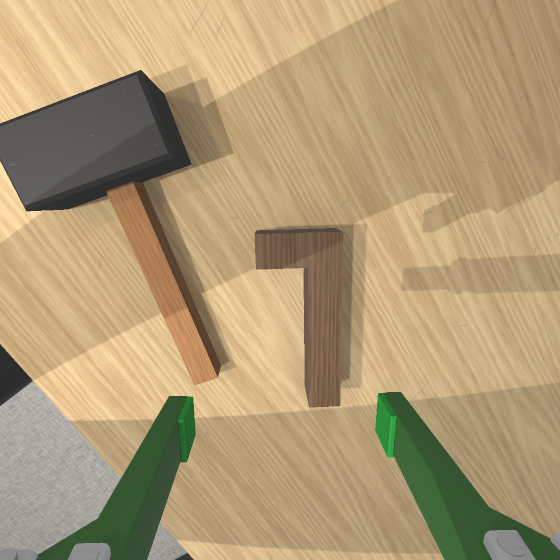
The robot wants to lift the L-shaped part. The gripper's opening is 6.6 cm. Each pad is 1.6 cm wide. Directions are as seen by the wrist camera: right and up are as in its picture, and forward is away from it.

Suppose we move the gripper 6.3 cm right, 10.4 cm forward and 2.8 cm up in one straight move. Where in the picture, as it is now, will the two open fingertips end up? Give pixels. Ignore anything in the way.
[327, 311] and [424, 310]

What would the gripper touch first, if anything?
Nothing
